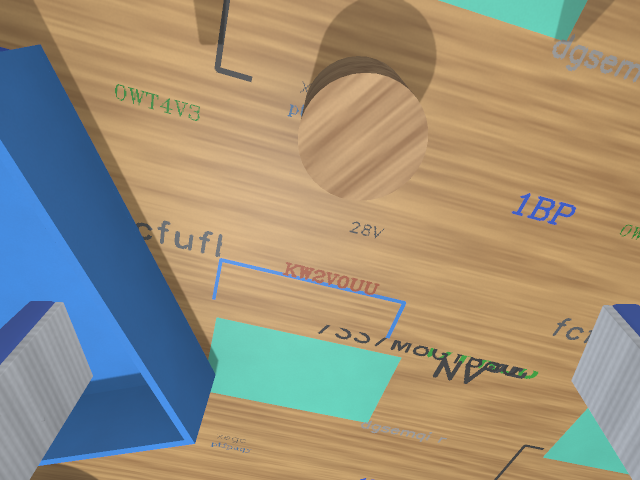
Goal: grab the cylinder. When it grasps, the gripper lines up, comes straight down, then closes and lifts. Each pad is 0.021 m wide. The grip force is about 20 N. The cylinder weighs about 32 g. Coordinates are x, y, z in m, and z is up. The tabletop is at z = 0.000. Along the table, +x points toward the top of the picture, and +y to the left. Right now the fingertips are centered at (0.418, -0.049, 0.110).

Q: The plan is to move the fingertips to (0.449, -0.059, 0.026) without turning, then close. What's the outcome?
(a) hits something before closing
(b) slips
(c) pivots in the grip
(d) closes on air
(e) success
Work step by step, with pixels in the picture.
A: Open fingertips: (206, 100) and (512, 98)
Their height above the table: 0.026 m
Way in: clear.
The fingers overlap it by 0.012 m from their tips.
Width at the pads: 0.042 m
Once gripped, the pads press on it about 5° from head-on.
Weight: about 32 g
Center of mass: (359, 125), 0.011 m horizontally from the middle of where it's gripped
The pads can hold that.
Answer: e

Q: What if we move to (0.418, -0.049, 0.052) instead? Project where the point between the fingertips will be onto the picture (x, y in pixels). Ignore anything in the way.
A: (329, 214)

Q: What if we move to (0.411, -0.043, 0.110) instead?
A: (299, 367)
